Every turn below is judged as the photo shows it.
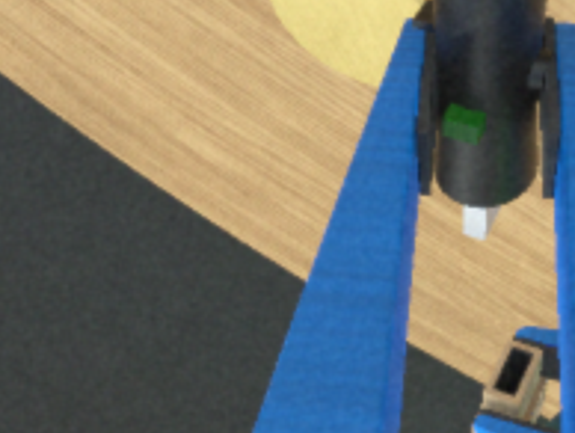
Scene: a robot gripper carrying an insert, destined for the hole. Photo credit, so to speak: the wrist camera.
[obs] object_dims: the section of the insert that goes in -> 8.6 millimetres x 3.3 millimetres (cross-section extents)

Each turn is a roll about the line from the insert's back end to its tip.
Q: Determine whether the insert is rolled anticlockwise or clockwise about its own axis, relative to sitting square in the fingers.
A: Clockwise
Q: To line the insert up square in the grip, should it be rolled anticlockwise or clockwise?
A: Anticlockwise
